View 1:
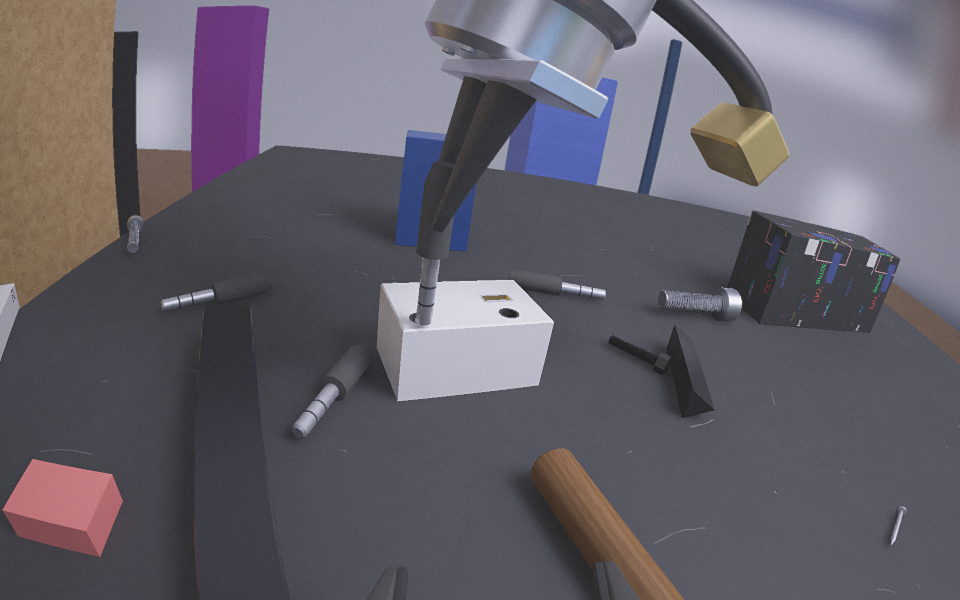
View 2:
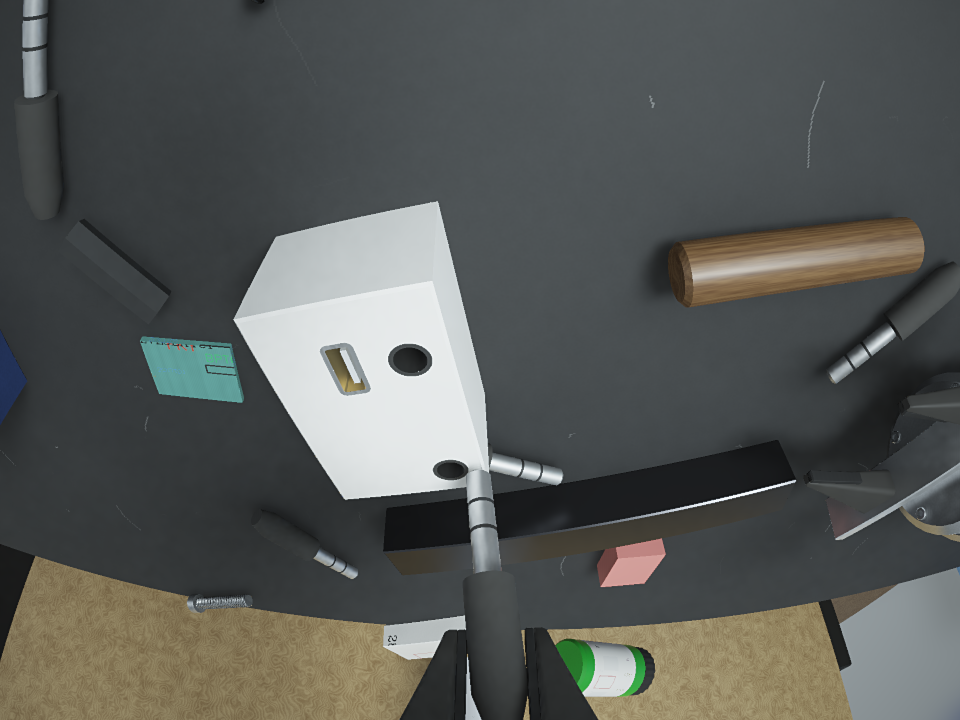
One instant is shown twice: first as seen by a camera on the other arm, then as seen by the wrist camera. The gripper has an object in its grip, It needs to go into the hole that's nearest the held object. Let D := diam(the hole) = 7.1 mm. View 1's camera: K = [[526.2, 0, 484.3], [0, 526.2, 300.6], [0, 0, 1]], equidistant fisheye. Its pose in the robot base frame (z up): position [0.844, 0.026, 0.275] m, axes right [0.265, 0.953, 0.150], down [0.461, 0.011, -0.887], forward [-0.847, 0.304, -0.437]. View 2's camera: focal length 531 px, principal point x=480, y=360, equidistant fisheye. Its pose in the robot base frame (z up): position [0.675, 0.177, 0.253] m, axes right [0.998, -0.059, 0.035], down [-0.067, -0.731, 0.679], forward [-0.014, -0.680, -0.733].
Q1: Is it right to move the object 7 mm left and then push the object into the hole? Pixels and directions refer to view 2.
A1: No. Tilt the object's back end 3° left, pivoting on its tip. Then make that move, and push it straight in.
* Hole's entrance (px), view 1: x=420, y=318
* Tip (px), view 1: x=423, y=323
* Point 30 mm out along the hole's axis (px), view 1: x=428, y=248
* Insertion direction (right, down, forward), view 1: [-0.15, 0.89, 0.44]
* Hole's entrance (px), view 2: x=450, y=470
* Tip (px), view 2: x=477, y=474
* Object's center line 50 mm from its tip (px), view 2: x=497, y=665
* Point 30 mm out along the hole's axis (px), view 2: x=451, y=576
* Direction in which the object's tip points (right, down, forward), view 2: [-0.08, -0.68, 0.73]
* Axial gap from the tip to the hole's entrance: 2 mm
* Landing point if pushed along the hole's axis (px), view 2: x=477, y=468
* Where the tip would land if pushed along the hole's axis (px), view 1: x=423, y=326

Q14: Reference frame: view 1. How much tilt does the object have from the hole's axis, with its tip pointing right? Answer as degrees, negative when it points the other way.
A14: -1
